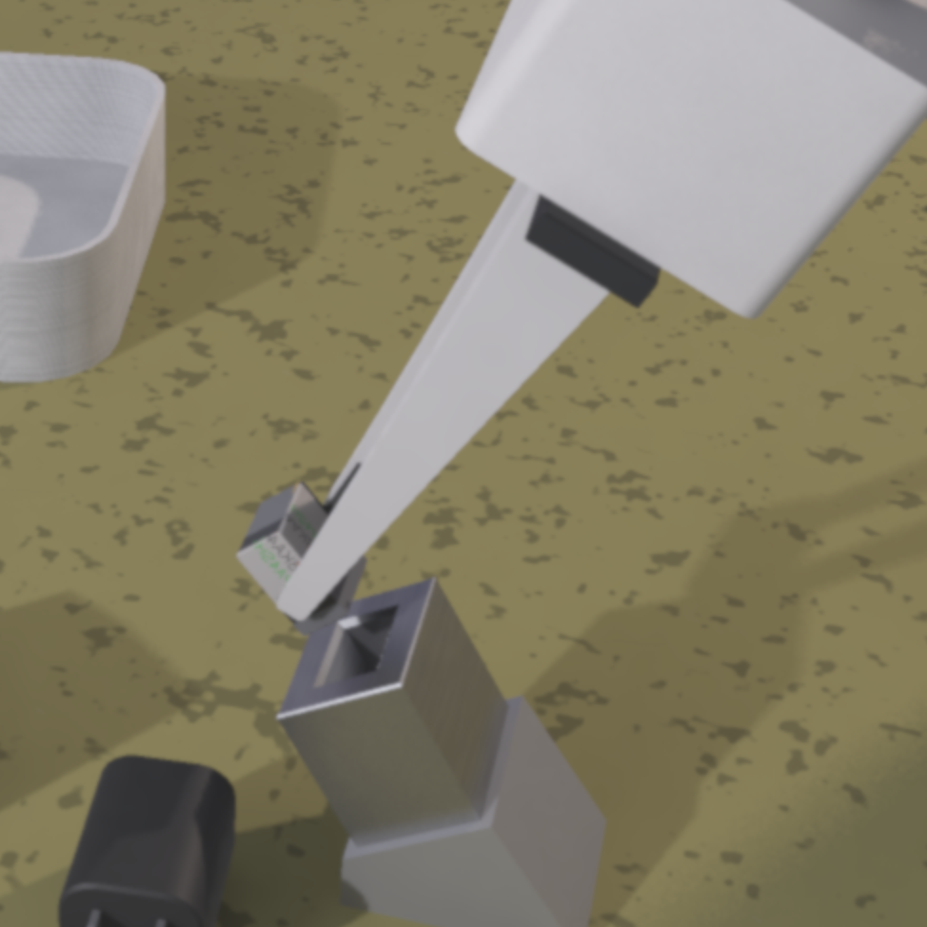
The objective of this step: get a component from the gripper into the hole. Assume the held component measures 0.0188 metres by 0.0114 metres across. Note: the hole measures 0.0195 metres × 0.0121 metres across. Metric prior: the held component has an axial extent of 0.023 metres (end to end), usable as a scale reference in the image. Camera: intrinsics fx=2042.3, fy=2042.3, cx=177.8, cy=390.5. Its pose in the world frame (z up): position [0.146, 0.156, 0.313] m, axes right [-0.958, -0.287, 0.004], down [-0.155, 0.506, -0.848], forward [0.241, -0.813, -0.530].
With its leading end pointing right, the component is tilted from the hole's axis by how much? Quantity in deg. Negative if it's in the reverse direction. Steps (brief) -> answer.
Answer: Leading end at (337, 599)
20 mm back along its center line: (277, 526)
If it were straight, that would be at (290, 520)
The difference has a component of 14.8 px left
At about 5.03 px/mm, that's 14.8 / 5.03 = 2.9 mm
Its tail end leans asin(2.9 / 20) = 8° that way, so its leading end points right
So: 8
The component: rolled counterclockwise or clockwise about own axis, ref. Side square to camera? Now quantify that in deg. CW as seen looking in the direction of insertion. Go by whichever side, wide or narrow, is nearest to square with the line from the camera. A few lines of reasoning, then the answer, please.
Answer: Across its leading end, its midline runs from (317, 608) to (357, 589)
Square to the camera, that would run from (317, 615) to (356, 582)
So it's rolled about 33° clockwise
So: 33° clockwise
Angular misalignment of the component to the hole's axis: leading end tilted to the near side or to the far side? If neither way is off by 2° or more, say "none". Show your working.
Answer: If it were straight, the component would be seen about 63° from end-on
It's seen about 68° from end-on
Its tail end leans 68 - 63 = 5° to the far side, so its leading end points to the near side
So: near side
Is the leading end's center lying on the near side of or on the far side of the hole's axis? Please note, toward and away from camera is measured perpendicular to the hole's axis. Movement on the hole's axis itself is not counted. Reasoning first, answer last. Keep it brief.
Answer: Leading end at (337, 599), hole at (357, 645)
Gap along the axis ≈ 9.2 mm
Pushed straight in, it lands at (357, 634)
Its miss has a component of 9.2 px to the far side
Scale that way ≈ 2.34 px/mm
Offset = 9.2 / 2.34 = 3.9 mm
So: far side
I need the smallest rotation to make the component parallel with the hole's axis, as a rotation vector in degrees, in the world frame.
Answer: [0, -10, 0]
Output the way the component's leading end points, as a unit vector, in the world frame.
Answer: [-0.65, 0.00, -0.76]
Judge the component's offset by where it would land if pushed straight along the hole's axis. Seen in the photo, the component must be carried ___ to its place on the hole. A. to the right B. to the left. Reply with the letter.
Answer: B
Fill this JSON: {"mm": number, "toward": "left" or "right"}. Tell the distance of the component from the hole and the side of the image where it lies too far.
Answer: {"mm": 1.3, "toward": "right"}
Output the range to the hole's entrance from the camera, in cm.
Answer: 41.6 cm
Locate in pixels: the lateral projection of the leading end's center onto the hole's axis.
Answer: (336, 610)
